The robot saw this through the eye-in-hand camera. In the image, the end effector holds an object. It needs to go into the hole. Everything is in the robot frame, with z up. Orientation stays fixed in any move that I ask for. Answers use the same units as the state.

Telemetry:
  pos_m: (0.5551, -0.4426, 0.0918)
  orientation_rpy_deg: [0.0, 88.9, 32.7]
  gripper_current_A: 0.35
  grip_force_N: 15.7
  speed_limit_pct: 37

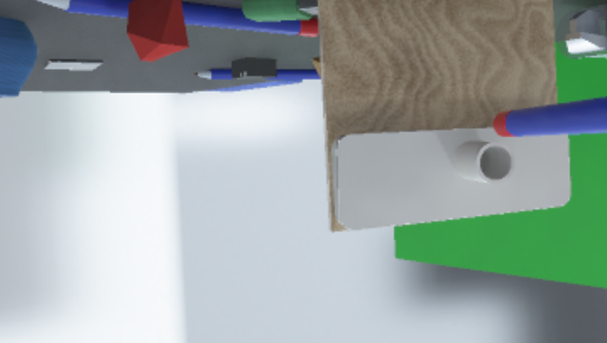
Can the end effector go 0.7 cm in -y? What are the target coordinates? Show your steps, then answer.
Now at (0.5551, -0.4426, 0.0918)
Move by (0.0000, -0.0070, 0.0000)
x: 0.5551 + 0.0000 = 0.5551
y: -0.4426 - 0.0070 = -0.4496
z: 0.0918 + 0.0000 = 0.0918
So: (0.5551, -0.4496, 0.0918)
